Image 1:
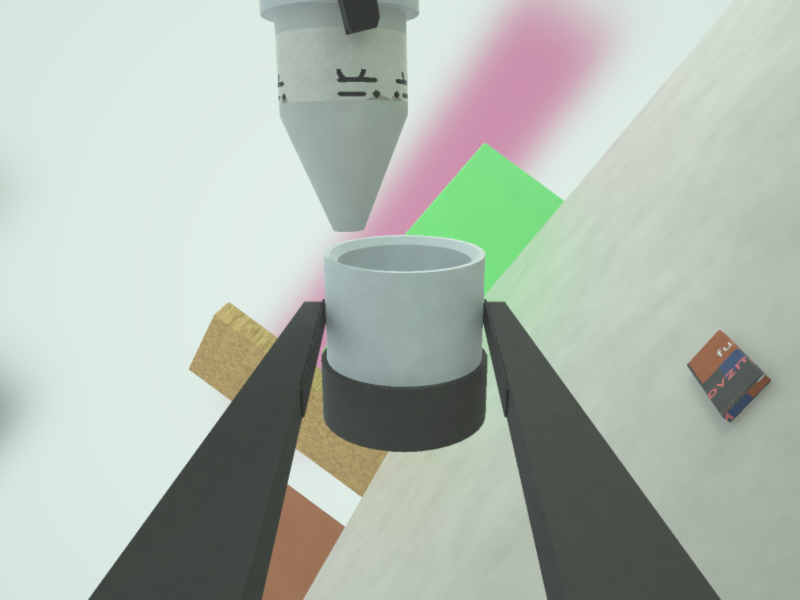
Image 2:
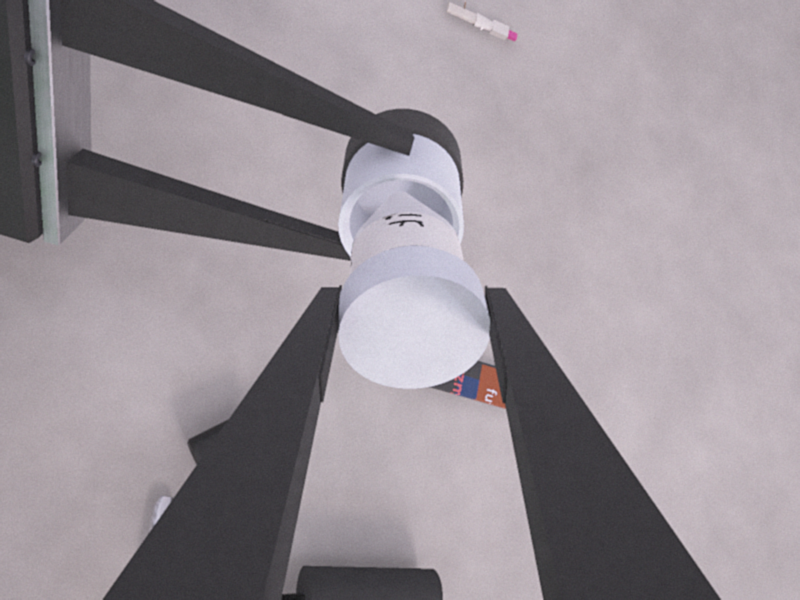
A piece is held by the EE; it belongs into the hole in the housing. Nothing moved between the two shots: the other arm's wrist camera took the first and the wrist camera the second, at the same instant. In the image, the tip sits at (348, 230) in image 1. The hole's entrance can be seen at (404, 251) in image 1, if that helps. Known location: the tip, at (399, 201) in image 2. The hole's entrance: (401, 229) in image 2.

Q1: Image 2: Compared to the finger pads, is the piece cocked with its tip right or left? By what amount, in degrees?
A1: left, 4 deg

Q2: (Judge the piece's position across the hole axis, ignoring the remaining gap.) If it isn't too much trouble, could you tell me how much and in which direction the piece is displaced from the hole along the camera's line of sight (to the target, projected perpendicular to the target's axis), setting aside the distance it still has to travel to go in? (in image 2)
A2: 13.6 mm toward the camera

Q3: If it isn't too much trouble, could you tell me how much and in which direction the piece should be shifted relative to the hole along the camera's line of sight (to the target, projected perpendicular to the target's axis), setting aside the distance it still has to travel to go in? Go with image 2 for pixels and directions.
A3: 13.6 mm away from the camera

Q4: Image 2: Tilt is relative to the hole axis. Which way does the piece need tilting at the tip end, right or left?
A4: Right

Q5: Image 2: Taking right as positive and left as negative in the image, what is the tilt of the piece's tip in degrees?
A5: -4°

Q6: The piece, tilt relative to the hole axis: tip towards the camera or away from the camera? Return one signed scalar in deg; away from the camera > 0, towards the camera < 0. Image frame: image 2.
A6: 0

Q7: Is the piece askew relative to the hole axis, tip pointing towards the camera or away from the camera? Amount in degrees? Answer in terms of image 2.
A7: 0 deg
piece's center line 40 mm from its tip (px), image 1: (341, 49)
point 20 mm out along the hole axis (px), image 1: (404, 168)
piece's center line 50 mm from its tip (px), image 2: (412, 313)
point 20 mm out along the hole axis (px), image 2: (400, 267)
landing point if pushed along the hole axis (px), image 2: (399, 191)
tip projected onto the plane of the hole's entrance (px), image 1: (349, 255)
